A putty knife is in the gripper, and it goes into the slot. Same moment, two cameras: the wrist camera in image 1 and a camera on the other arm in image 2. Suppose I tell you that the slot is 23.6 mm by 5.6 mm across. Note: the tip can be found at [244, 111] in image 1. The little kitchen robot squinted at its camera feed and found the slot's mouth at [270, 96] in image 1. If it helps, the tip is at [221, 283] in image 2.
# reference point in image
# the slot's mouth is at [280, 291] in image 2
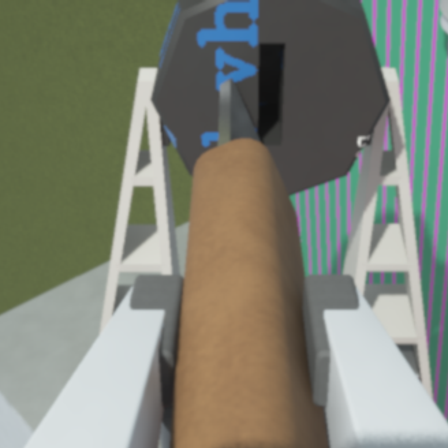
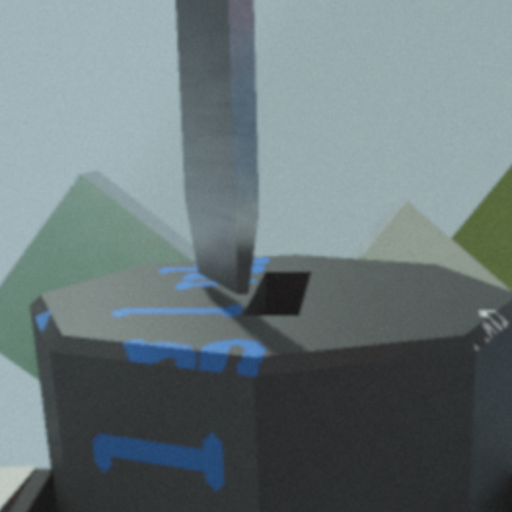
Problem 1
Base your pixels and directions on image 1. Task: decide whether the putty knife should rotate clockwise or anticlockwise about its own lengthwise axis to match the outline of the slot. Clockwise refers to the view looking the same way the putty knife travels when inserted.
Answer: Clockwise
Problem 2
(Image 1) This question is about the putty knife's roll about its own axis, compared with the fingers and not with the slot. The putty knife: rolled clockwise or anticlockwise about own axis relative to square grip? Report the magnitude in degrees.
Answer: Anticlockwise, 23 degrees
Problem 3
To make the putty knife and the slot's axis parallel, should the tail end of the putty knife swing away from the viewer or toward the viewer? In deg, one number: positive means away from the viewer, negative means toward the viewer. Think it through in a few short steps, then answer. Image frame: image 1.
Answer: If it were straight, the putty knife would be seen about 25° from end-on
It's seen about 23° from end-on
Its tail end leans 25 - 23 = 2° toward the viewer, so its tip points away from the viewer
Final answer: 2
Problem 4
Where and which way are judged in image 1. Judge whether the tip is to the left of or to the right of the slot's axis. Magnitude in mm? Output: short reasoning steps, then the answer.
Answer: Tip at [244, 111], slot at [270, 96]
Gap along the axis ≈ 1.4 mm
Pushed straight in, it lands at [244, 108]
Its miss has a component of 27.1 px to the left
Scale that way ≈ 4.49 px/mm
Offset = 27.1 / 4.49 = 6.0 mm
Final answer: Left, 6.0 mm
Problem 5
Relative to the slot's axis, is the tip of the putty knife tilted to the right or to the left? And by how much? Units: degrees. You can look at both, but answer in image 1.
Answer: Left, 1 degree
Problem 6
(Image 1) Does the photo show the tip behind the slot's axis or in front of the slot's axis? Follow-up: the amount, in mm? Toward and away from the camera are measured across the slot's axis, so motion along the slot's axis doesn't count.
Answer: Behind, 2.4 mm
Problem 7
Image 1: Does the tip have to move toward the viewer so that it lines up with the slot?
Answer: Yes
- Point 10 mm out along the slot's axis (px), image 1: [272, 116]
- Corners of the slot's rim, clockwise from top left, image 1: [258, 43], [285, 43], [281, 145], [257, 145]
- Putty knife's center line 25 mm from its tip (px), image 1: [245, 162]
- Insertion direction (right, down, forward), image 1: [0.00, -0.66, 0.75]
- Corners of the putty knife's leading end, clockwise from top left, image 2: [198, 273], [208, 273], [248, 294], [237, 294]
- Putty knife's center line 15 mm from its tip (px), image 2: [216, 133]
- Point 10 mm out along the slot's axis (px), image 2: [277, 196]
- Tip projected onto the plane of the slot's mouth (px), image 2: [222, 296]
